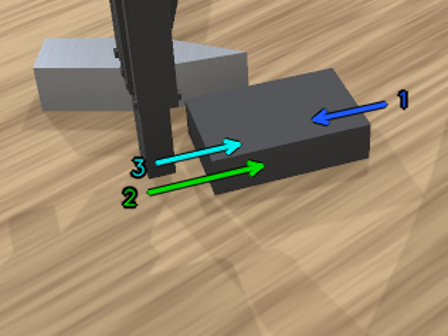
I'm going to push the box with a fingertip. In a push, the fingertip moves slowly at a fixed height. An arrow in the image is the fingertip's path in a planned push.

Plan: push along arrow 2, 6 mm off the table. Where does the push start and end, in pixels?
From [149, 192] to [261, 165]

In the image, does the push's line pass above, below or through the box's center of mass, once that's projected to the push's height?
Below it

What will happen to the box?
It slides, and turns counterclockwise by about 10° (seen from above).
